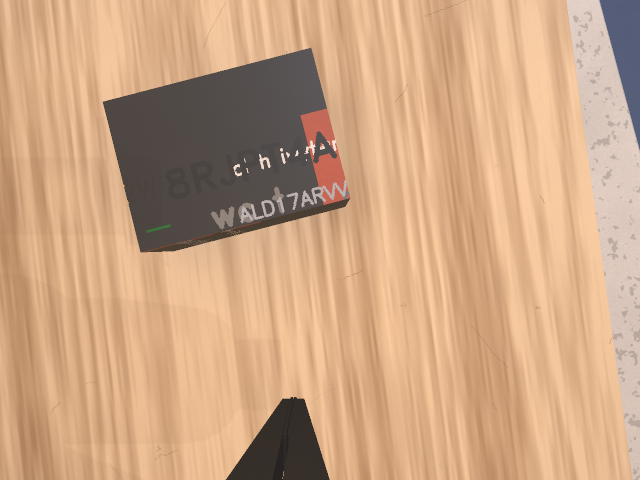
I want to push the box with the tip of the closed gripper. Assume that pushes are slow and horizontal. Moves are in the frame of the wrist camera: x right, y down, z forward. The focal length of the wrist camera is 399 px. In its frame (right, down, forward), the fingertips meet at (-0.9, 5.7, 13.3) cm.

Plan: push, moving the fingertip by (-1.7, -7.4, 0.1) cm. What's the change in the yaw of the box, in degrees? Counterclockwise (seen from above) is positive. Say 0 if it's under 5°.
0
